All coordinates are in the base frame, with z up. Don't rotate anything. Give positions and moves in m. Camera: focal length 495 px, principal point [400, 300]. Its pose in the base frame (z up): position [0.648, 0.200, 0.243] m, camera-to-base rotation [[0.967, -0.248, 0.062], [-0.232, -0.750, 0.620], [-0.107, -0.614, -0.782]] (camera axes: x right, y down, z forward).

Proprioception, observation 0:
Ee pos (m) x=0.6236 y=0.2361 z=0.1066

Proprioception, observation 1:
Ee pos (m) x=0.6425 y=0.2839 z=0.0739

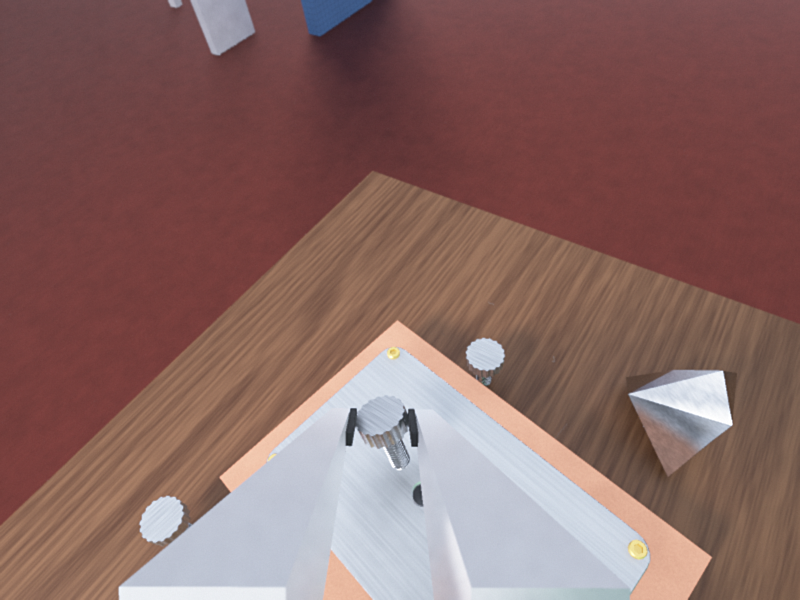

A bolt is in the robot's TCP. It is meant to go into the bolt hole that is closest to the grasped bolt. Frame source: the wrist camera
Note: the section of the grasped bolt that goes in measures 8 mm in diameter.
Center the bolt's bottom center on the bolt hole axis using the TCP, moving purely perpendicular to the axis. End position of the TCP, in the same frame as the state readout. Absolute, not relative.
x=0.6477 y=0.2735 z=0.0739

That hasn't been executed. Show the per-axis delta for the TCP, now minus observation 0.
x=0.0189 y=0.0478 z=-0.0327

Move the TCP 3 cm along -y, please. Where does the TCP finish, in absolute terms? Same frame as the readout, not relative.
x=0.6425 y=0.2539 z=0.0739
